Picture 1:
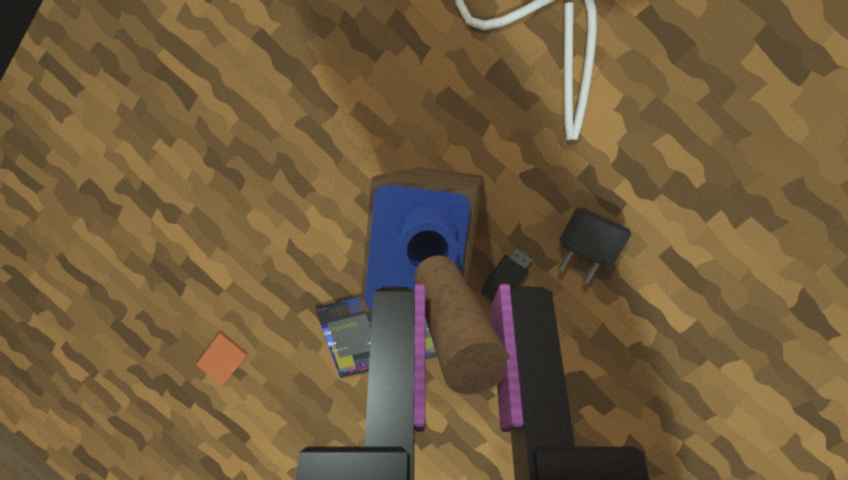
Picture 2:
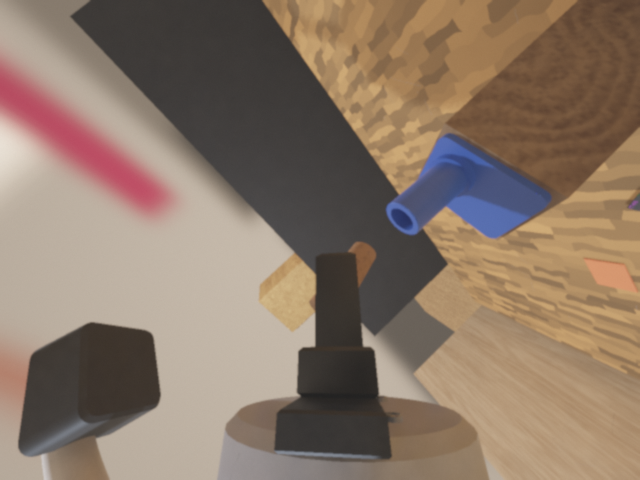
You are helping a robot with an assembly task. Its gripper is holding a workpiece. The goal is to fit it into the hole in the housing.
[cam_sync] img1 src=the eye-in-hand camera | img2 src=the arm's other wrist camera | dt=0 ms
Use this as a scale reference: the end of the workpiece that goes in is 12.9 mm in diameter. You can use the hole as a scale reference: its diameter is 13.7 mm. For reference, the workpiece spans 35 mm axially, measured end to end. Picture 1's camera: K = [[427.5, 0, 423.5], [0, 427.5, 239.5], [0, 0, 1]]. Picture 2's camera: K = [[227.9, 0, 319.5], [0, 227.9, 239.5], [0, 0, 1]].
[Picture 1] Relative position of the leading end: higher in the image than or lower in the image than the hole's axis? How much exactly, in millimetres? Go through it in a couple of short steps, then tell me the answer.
Leading end at [435, 274], hole at [427, 250]
Gap along the axis ≈ 25.9 mm
Pushed straight in, it lands at [433, 251]
Its miss has a component of 0.4 px toward the bottom of the picture
Scale that way ≈ 2.99 px/mm
Offset = 0.4 / 2.99 = 0.1 mm
Answer: 0.1 mm lower
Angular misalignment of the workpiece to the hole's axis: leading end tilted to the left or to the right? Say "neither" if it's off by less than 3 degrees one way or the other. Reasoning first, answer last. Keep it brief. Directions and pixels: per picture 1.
Leading end at [435, 274]
30 mm back along its center line: [470, 353]
If it were straight, that would be at [439, 319]
The difference has a component of 31.8 px to the right
At about 4.98 px/mm, that's 31.8 / 4.98 = 6.4 mm
Its tail end leans asin(6.4 / 30) = 12° that way, so its leading end points to the left
Answer: left
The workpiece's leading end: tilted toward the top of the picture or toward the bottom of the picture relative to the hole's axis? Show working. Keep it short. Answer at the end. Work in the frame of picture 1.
Leading end at [435, 274]
30 mm back along its center line: [470, 353]
If it were straight, that would be at [439, 319]
The difference has a component of 37.8 px toward the bottom of the picture
At about 4.62 px/mm, that's 37.8 / 4.62 = 8.2 mm
Its tail end leans asin(8.2 / 30) = 16° that way, so its leading end points toward the top of the picture
Answer: up
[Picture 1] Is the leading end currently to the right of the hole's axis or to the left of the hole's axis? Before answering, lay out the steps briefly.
Leading end at [435, 274], hole at [427, 250]
Gap along the axis ≈ 25.9 mm
Pushed straight in, it lands at [433, 251]
Its miss has a component of 5.9 px to the right
Scale that way ≈ 3.08 px/mm
Offset = 5.9 / 3.08 = 1.9 mm
Answer: right
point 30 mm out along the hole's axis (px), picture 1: [428, 278]
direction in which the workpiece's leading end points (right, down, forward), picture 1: [-0.21, -0.47, 0.86]
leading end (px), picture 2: [364, 251]
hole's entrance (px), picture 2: [401, 219]
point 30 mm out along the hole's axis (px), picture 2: [358, 258]
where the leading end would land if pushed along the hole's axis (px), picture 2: [402, 217]
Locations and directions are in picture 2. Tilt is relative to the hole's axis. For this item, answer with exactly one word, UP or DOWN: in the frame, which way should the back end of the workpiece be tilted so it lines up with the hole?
UP
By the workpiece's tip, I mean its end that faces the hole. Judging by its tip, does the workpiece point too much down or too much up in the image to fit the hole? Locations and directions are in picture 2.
up
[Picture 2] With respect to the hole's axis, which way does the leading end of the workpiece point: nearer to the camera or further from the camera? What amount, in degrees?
17 degrees further
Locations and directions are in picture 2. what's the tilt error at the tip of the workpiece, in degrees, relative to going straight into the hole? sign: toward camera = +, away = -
-17°
